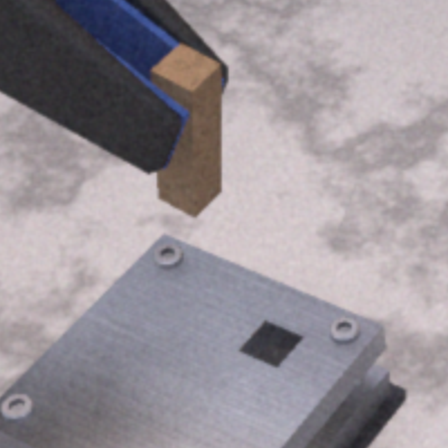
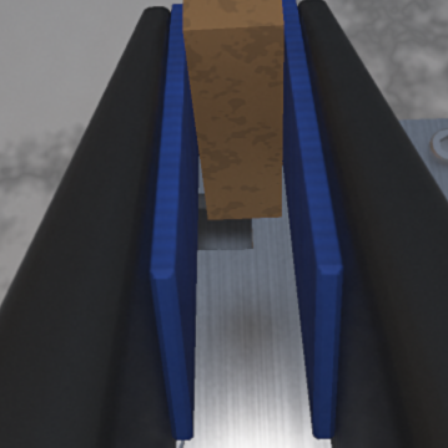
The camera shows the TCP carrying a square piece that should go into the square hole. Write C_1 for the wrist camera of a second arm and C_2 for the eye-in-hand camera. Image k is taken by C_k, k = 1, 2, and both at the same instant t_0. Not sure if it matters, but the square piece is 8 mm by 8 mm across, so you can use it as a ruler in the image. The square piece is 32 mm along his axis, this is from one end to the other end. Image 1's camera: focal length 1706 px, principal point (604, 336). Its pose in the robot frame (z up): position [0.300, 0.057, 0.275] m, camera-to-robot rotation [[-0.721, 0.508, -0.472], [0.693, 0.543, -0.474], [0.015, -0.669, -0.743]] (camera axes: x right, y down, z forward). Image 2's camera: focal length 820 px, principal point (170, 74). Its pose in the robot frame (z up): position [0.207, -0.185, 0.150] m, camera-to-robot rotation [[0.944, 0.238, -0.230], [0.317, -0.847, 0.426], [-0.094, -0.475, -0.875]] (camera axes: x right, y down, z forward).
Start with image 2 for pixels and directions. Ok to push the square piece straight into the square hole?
No. Tilt the square piece's top 10 degrees toward the camera, pivoting on its tip. Shift the square piece 3.2 mm left and 9.2 mm away from the camera. Then guide it straight in.
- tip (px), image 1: (190, 195)
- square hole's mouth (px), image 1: (271, 343)
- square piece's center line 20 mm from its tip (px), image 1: (187, 116)
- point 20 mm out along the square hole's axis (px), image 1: (257, 272)
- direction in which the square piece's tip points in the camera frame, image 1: [-0.17, 0.60, 0.78]
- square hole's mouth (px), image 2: (222, 220)
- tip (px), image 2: (243, 186)
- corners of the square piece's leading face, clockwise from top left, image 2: (207, 158), (276, 155), (281, 217), (208, 219)
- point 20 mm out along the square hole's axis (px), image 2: (216, 174)
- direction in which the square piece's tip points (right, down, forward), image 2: [0.10, 0.62, 0.78]
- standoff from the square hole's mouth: 38.9 mm
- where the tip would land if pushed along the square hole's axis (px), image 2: (247, 276)
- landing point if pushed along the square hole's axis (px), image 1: (223, 339)
